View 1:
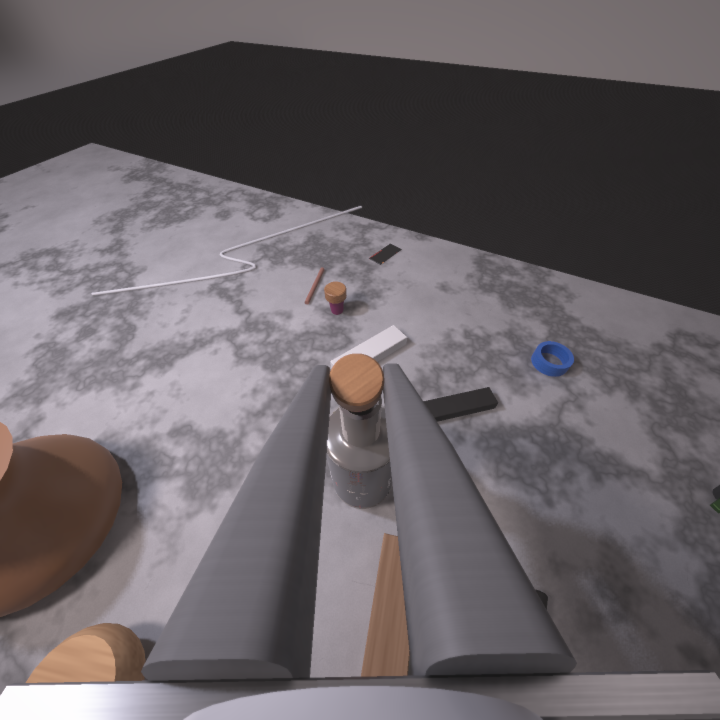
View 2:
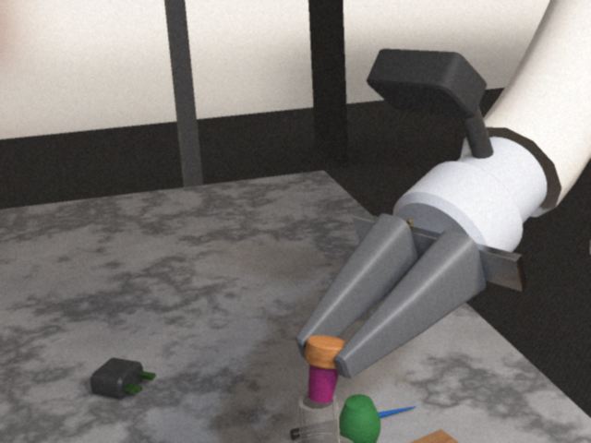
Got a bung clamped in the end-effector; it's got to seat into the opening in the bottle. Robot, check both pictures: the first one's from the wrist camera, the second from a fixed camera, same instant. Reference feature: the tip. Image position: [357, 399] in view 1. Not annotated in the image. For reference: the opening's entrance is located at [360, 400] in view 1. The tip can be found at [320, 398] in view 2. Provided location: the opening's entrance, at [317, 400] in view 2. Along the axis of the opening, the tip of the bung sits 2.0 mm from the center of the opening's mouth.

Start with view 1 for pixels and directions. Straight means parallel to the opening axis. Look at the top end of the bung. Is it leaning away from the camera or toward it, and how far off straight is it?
Toward the camera, 15.5 degrees

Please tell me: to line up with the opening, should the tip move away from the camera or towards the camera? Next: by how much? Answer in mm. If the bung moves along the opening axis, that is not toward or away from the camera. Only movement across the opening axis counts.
0.2 mm away

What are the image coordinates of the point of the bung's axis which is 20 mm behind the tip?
[356, 387]

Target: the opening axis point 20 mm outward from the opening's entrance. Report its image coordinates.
[359, 379]

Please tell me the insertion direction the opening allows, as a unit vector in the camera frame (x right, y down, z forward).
[0.02, 0.62, 0.78]

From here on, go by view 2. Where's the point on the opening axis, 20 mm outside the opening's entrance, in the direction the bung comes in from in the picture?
[316, 369]

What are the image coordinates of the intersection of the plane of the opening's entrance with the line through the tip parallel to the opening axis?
[320, 401]

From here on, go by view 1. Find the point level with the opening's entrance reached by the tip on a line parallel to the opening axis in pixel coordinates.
[357, 401]
